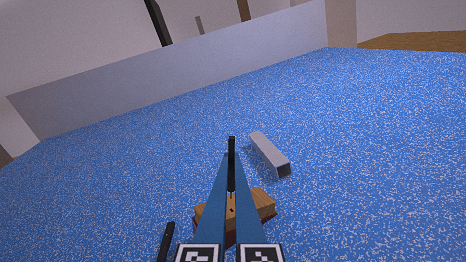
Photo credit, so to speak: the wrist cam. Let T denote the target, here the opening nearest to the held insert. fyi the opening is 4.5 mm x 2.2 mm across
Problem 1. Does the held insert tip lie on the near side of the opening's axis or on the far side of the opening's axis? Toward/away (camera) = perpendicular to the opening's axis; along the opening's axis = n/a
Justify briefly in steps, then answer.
Tip at (230, 197), opening at (231, 210)
Gap along the axis ≈ 12.3 mm
Pushed straight in, it lands at (230, 208)
Its miss has a component of 1.6 px to the far side
Scale that way ≈ 0.69 px/mm
Offset = 1.6 / 0.69 = 2.3 mm
Final answer: far side

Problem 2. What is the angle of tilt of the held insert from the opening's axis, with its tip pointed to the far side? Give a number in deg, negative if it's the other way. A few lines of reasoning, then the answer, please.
If it were straight, the held insert would be seen about 55° from end-on
It's seen about 52° from end-on
Its rear end leans 55 - 52 = 3° to the near side, so its tip points to the far side
Final answer: 3
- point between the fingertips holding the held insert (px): (231, 157)
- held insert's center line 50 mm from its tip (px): (231, 149)
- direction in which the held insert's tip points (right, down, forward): [-0.01, 0.94, 0.35]
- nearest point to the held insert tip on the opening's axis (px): (231, 199)
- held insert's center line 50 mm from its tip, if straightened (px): (230, 148)
